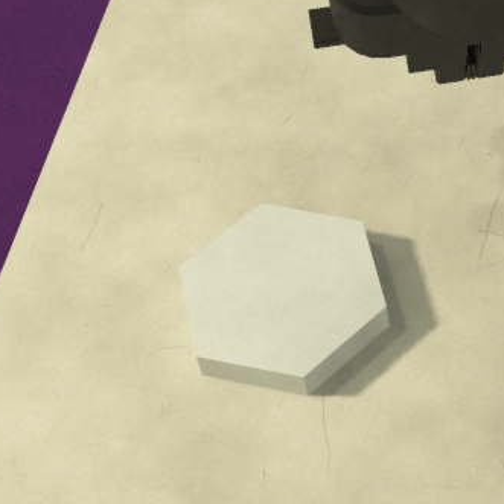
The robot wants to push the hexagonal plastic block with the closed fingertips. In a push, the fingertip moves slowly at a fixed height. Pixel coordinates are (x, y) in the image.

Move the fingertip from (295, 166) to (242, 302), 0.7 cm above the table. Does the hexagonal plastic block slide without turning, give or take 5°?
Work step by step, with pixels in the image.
In the image, it goes mostly down.
The center of mass is at (284, 296).
The push's line passes left of the center of mass.
Pushing down, left of the center of mass, turns it counterclockwise.
Answer: No.
